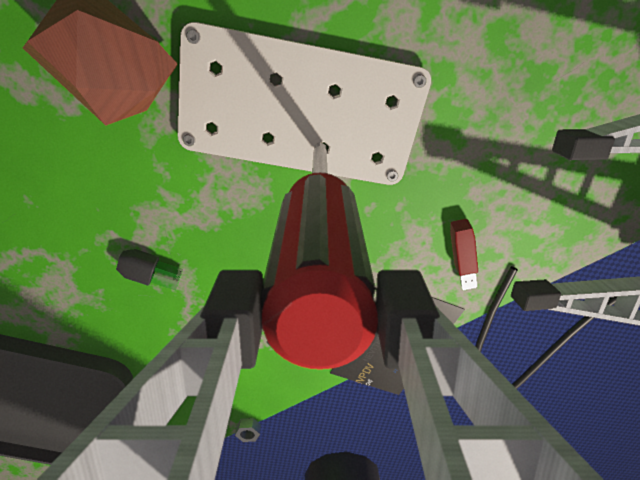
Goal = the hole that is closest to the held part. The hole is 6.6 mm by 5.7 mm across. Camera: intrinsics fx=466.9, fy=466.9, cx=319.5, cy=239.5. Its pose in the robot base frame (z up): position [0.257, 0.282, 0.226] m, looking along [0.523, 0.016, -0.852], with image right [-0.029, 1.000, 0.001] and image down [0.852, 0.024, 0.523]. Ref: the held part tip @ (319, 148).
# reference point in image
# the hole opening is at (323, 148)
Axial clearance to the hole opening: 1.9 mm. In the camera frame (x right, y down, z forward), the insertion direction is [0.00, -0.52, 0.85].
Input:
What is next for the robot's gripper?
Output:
Tilt the held part's back end 9 deg away from the camera, pivoting on its tip. Roll it 11 deg clockwise, as seen from its back end. Move the held part 2 mm right and 1 mm away from the camera. Then push it straight in.
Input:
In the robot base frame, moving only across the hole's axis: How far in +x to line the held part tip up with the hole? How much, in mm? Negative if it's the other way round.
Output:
1
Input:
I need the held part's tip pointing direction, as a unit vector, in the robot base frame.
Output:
[0.15, 0.01, -0.99]
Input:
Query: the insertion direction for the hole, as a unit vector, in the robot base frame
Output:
[0.00, 0.00, -1.00]
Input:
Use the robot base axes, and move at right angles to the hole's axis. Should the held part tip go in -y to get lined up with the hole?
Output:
No
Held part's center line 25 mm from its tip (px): (319, 160)
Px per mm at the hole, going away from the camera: 1.9
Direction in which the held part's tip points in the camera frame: [0.00, -0.39, 0.92]
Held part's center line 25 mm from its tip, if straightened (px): (319, 168)
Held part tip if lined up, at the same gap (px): (323, 149)
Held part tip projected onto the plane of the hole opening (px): (319, 146)
